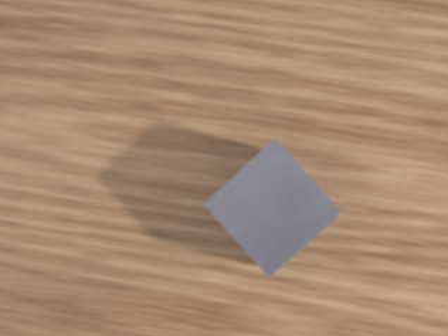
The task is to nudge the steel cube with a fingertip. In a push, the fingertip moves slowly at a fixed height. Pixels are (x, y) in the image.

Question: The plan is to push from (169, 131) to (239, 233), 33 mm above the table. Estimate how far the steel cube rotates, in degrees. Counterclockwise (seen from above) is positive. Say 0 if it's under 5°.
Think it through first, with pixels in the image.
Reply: In the image, it goes mostly down.
The center of mass is at (276, 211).
The push's line passes left of the center of mass.
Pushing down, left of the center of mass, turns it counterclockwise.
Answer: 40
